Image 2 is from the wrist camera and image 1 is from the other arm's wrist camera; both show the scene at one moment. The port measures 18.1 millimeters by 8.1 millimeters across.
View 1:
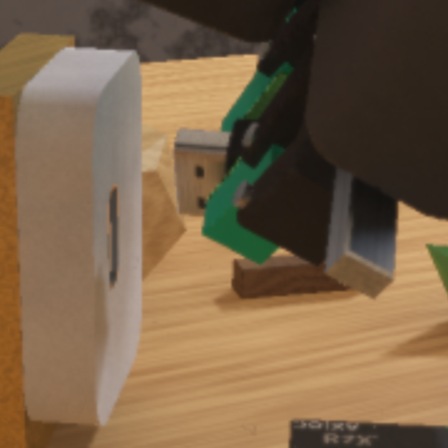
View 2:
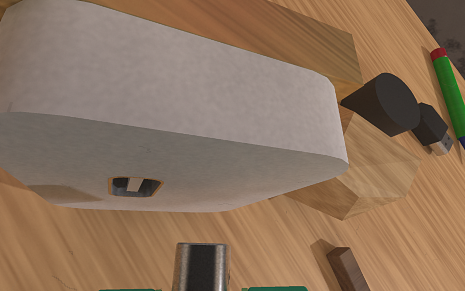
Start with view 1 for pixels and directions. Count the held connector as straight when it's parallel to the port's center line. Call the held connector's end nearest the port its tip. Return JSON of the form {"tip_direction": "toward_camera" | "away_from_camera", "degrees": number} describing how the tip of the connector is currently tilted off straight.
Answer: {"tip_direction": "away_from_camera", "degrees": 2.3}
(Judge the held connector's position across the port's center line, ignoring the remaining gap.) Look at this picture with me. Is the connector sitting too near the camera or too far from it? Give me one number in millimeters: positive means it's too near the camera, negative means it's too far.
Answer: -8.5 mm
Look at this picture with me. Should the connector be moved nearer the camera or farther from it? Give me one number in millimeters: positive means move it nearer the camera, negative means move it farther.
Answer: +8.5 mm
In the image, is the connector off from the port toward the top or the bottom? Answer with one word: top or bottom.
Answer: top
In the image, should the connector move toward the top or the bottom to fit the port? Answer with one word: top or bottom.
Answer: bottom
